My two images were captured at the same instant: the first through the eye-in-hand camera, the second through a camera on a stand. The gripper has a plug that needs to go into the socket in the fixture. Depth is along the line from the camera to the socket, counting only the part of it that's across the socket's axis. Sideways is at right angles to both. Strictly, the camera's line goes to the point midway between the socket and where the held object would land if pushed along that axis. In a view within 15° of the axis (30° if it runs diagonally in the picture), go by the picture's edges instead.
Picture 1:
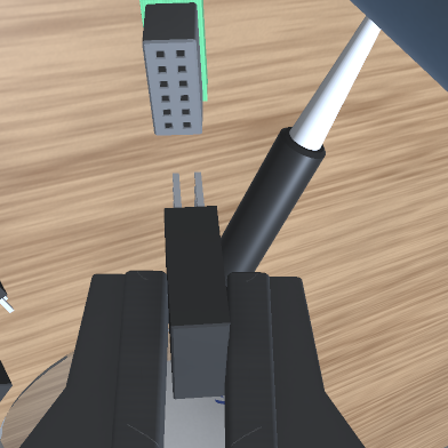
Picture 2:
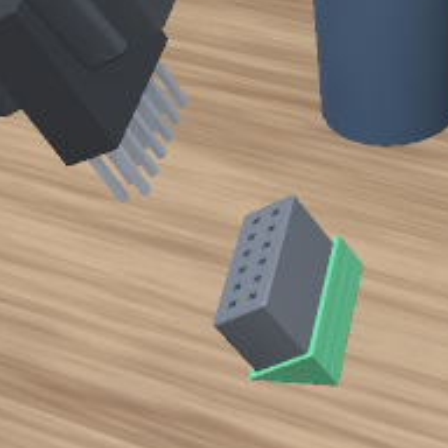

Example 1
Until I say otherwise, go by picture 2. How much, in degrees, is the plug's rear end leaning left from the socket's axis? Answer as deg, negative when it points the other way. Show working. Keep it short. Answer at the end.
Tip at (155, 150)
10 mm back along its center line: (111, 91)
If it were straight, that would be at (106, 93)
The difference has a component of 5.7 px right
At about 8.04 px/mm, that's 5.7 / 8.04 = 0.7 mm
Its rear end leans asin(0.7 / 10) = 4° that way, so its tip points left
Answer: -4

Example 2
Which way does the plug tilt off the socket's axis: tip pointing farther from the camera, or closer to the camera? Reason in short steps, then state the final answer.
If it were straight, the plug would be seen about 68° from end-on
It's seen about 65° from end-on
Its rear end leans 68 - 65 = 3° closer to the camera, so its tip points farther from the camera
Answer: farther

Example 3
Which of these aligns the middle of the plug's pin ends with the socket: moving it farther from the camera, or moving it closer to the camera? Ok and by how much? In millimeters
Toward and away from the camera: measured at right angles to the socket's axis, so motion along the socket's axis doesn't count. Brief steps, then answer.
Picture 2: tip at (155, 150), socket at (253, 257)
Picture 1: tip at (186, 209), socket at (173, 91)
Let g be the gap along the axis, d the offset away from picture 2's camera, and s the offset to the right in picture 2
s ≈ -0.5 mm
In picture 2 it looks 18.5 mm out along the axis: 0.89 g + 0.46 d = 18.5
In picture 1 it looks 19.3 mm out along the axis: 0.68 g - 0.54 d - 0.49 s = 19.3
Solving: g = 23.6 mm, d = -5.5 mm
Answer: 5.5 mm farther

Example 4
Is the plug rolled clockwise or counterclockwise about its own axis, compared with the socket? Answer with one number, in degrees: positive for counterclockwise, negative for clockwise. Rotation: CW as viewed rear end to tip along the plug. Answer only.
-4
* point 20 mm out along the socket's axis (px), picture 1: (169, 175)
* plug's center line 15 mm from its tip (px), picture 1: (193, 284)
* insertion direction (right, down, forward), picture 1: [0.01, -0.78, 0.62]
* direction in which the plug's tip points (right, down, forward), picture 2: [0.52, 0.63, 0.57]
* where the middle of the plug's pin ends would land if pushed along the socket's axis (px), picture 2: (261, 273)
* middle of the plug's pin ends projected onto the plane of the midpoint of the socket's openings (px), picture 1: (189, 109)

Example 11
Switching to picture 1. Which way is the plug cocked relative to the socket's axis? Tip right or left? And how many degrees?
5 deg left

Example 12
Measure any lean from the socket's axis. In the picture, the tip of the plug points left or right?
left
